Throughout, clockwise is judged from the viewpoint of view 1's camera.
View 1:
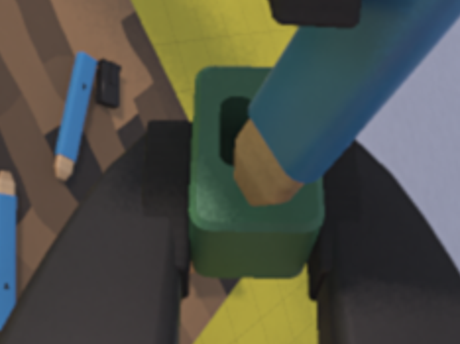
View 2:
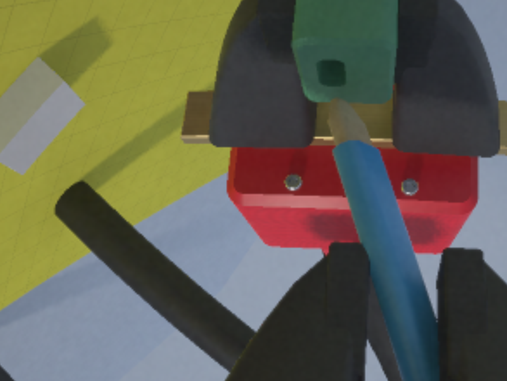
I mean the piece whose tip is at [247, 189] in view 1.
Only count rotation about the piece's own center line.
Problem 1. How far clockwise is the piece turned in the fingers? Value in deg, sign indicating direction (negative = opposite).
-31

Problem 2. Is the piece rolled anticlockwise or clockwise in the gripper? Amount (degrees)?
31° anticlockwise
